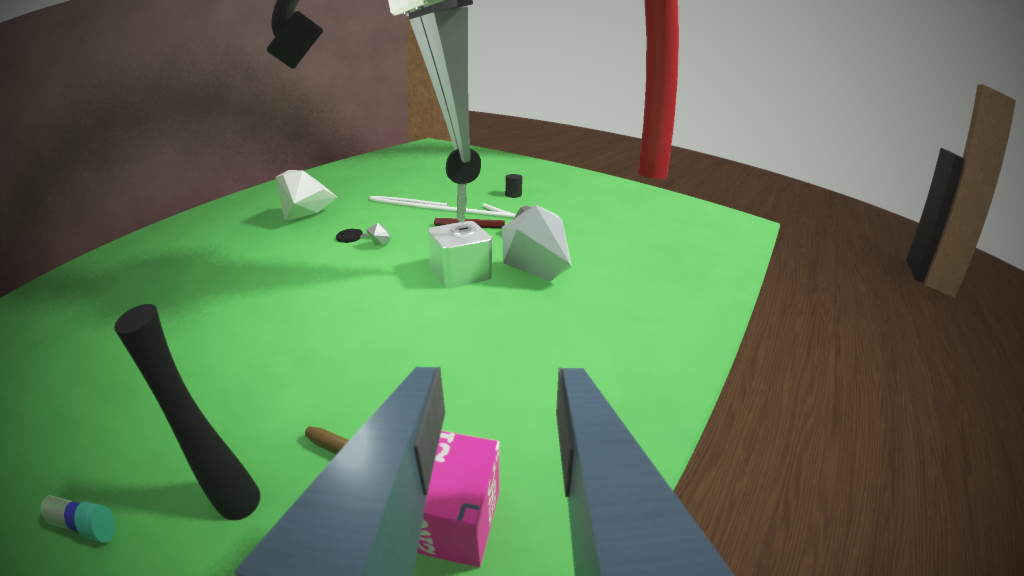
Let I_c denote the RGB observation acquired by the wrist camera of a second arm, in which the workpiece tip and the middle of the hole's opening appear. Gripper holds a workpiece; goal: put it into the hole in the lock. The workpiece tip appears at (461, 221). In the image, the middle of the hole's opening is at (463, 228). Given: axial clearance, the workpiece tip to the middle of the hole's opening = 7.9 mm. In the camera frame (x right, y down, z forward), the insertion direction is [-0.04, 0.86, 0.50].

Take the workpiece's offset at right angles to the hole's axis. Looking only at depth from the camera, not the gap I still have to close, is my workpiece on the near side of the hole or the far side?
It's on the near side.

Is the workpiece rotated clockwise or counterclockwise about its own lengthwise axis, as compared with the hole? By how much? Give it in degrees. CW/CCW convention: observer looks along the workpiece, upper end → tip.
Unclear from this view: somewhere between 42° clockwise and 7° counterclockwise. I'd look again from closer, or from another side.

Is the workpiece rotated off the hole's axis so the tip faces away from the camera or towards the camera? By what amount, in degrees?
1° towards

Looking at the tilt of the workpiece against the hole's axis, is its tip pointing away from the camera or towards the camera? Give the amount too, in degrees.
1° towards

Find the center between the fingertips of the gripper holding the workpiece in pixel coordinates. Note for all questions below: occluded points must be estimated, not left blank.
(464, 160)

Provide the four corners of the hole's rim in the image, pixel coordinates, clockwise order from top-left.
(458, 229), (467, 227), (468, 228), (459, 230)

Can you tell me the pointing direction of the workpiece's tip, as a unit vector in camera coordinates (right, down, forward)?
[-0.08, 0.88, 0.47]

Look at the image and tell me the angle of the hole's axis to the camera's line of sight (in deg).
67

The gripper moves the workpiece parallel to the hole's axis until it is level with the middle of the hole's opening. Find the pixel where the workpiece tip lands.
(461, 231)

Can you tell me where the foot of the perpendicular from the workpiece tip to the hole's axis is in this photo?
(463, 219)
